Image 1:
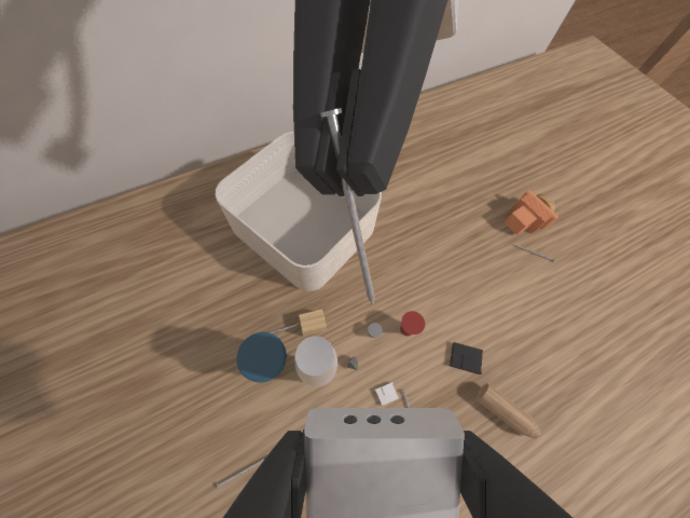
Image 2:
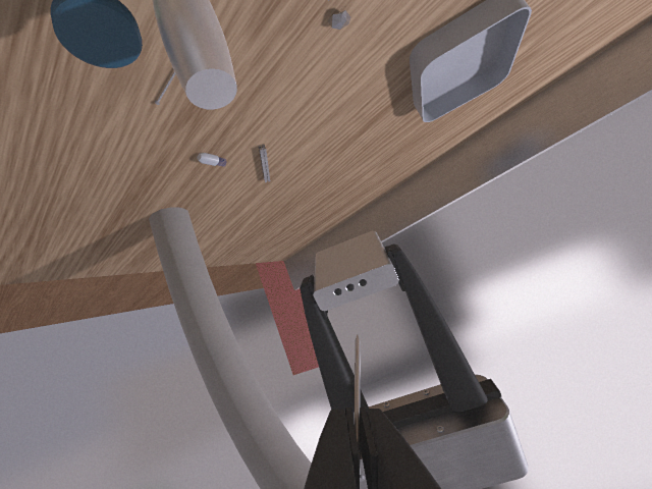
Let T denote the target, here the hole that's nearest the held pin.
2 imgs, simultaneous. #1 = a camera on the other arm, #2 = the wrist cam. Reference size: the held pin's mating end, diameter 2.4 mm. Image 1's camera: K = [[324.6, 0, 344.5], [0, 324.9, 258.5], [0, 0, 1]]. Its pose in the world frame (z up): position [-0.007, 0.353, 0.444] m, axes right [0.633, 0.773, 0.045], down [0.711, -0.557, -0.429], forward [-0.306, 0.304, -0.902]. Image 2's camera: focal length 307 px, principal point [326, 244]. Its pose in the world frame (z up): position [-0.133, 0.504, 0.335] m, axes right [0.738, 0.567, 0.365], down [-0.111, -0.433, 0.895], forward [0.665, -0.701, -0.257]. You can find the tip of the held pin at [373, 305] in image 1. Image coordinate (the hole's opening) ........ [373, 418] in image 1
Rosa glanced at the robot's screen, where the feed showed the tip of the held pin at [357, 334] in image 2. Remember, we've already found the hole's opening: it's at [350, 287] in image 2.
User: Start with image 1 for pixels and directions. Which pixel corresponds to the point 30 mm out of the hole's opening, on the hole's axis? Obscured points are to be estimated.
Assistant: [374, 339]

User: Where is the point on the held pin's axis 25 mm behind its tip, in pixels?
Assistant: [358, 237]

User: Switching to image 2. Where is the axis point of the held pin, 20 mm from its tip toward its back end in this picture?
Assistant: [357, 372]

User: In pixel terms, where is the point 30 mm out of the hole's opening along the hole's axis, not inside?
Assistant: [354, 314]

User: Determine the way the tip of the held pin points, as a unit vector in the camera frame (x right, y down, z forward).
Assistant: [0.08, -0.66, 0.75]

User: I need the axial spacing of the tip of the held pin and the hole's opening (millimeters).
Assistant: 43

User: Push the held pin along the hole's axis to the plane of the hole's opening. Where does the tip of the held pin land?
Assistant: [350, 291]

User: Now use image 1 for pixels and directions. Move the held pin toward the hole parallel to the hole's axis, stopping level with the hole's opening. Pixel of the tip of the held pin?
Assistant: [371, 423]

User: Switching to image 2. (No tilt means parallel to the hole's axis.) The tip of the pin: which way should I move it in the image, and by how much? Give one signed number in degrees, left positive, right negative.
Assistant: 8°

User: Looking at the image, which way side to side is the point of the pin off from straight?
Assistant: Right

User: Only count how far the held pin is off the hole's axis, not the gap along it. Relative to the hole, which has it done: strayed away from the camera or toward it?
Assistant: away

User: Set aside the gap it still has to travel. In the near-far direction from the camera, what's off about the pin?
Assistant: It's too far from the camera.

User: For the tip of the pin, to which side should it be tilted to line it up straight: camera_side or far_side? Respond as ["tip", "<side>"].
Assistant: ["tip", "far_side"]

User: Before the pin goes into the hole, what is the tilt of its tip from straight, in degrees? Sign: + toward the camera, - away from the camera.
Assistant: +19°

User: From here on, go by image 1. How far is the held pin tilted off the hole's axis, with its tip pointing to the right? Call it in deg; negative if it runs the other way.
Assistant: 11

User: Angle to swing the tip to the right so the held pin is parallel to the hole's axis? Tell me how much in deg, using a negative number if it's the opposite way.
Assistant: -11
